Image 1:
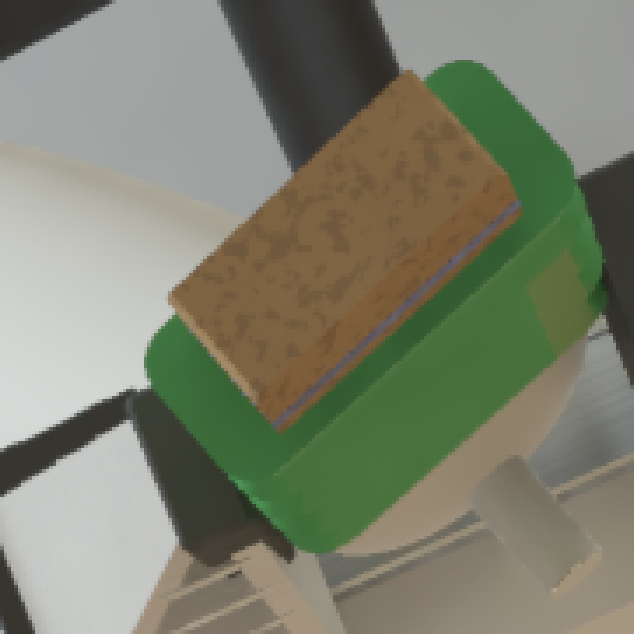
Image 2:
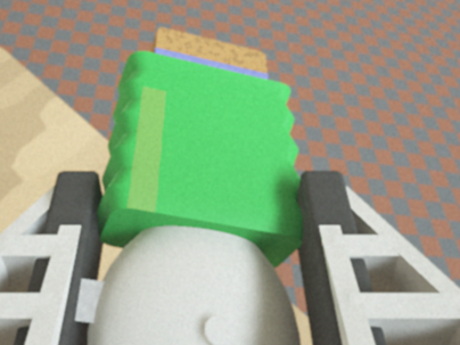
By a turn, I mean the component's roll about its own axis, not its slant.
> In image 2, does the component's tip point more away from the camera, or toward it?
Away

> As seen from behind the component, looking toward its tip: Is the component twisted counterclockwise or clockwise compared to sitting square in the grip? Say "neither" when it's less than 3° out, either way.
Clockwise

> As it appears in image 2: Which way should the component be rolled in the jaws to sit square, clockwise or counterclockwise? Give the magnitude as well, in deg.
18° counterclockwise

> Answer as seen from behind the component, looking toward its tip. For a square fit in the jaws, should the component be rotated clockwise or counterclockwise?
Counterclockwise

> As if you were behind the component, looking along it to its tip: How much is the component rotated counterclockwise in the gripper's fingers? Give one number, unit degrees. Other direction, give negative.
-18
